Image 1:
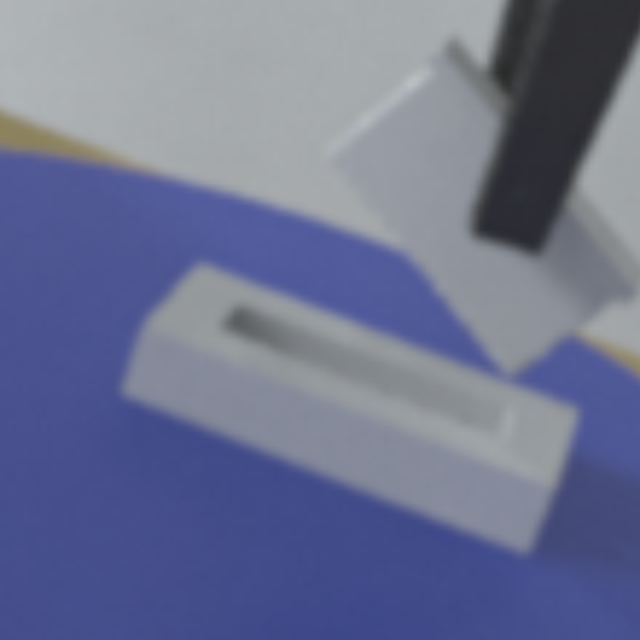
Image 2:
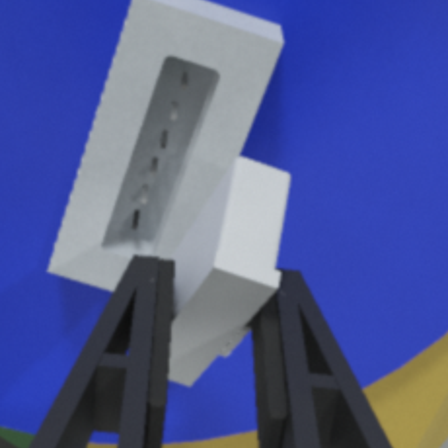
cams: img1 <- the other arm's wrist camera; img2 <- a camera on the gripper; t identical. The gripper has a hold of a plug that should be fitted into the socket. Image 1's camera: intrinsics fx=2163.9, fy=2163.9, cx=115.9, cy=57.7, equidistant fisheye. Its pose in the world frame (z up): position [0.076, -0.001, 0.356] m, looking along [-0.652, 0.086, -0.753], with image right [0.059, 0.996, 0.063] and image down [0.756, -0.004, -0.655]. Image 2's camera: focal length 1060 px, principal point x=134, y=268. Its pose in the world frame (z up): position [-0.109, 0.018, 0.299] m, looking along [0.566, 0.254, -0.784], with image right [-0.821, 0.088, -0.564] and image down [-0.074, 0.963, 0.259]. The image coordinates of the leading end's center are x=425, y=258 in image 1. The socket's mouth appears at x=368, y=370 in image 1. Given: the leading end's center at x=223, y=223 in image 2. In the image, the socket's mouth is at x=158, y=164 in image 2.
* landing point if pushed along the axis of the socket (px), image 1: x=395, y=340
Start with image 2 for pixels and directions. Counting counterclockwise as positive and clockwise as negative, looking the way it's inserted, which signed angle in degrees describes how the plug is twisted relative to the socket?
-3°
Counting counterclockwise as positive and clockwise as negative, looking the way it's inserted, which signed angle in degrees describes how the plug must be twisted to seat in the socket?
3°
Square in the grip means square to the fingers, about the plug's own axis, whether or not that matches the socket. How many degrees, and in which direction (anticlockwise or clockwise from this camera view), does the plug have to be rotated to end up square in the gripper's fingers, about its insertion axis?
14°, anticlockwise
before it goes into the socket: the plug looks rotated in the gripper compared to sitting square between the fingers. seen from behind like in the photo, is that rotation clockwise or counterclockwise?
clockwise
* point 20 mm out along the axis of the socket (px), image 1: x=436, y=181
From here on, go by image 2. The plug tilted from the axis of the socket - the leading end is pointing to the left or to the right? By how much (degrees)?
right, 9°
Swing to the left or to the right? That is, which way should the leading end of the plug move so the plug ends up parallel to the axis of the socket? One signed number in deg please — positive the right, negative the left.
-9
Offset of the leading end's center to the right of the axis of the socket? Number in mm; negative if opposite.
+9
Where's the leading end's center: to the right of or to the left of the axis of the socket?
right
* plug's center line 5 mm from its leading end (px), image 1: x=464, y=228
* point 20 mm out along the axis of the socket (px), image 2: x=150, y=236
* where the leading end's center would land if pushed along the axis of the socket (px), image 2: x=222, y=191
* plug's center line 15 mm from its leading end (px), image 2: x=201, y=329
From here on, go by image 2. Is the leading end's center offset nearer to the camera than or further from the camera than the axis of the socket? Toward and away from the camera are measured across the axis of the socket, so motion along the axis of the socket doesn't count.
further
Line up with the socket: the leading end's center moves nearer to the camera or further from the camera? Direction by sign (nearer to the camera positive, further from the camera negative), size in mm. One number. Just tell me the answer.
+3
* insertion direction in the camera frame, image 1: [-0.27, 0.91, 0.30]
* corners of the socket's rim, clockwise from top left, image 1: x=237, y=303, x=515, y=411, x=504, y=440, x=217, y=328
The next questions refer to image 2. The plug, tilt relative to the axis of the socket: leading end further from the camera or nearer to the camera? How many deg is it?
nearer, 30°
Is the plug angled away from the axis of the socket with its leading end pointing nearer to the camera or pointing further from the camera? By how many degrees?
nearer, 30°
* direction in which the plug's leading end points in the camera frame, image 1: [-0.70, 0.61, 0.38]
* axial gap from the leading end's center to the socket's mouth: 9 mm
